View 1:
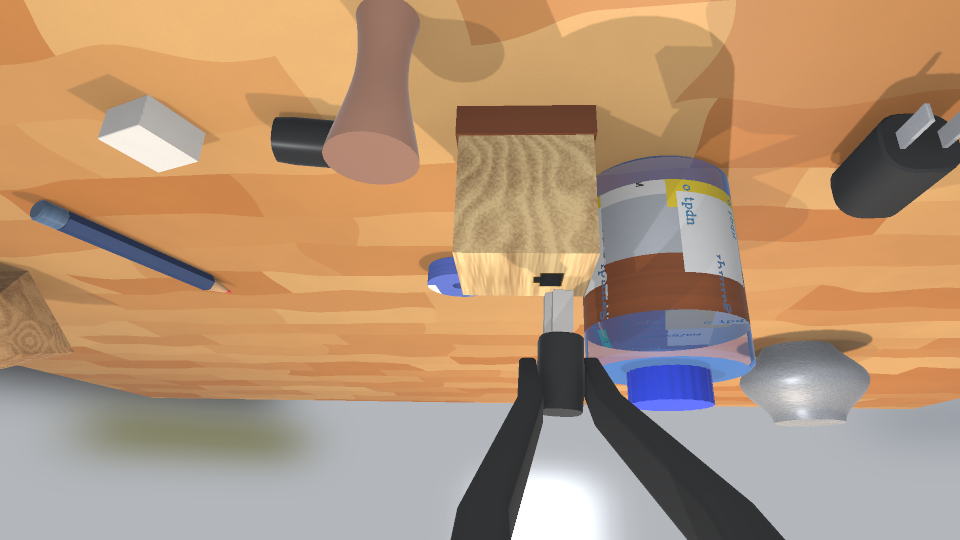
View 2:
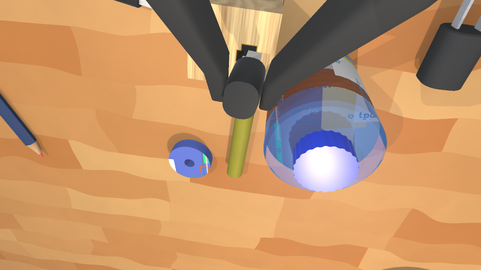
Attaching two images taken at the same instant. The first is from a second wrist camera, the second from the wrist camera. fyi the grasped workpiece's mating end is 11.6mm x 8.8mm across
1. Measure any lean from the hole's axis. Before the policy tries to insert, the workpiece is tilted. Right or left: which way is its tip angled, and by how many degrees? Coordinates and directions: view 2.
Right, 2.0 degrees
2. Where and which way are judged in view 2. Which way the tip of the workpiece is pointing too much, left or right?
It points too much to the right.
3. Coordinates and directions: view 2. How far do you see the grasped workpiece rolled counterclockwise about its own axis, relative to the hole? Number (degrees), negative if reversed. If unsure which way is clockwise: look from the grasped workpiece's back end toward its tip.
-3.2
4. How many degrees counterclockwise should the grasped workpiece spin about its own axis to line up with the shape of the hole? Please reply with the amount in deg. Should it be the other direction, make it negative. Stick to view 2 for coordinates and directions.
3.2
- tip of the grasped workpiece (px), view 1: (560, 295)
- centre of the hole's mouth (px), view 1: (551, 279)
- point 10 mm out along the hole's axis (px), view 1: (551, 307)
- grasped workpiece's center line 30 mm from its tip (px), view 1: (560, 384)
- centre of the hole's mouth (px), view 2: (247, 57)
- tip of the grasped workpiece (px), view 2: (253, 62)
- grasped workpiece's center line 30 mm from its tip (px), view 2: (243, 90)
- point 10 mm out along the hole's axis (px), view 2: (245, 65)
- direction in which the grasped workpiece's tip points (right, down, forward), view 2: [0.16, -0.58, 0.80]
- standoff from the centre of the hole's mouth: 5.6 mm
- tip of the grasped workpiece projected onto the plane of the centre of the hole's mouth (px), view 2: (254, 58)
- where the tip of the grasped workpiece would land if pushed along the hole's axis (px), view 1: (560, 280)
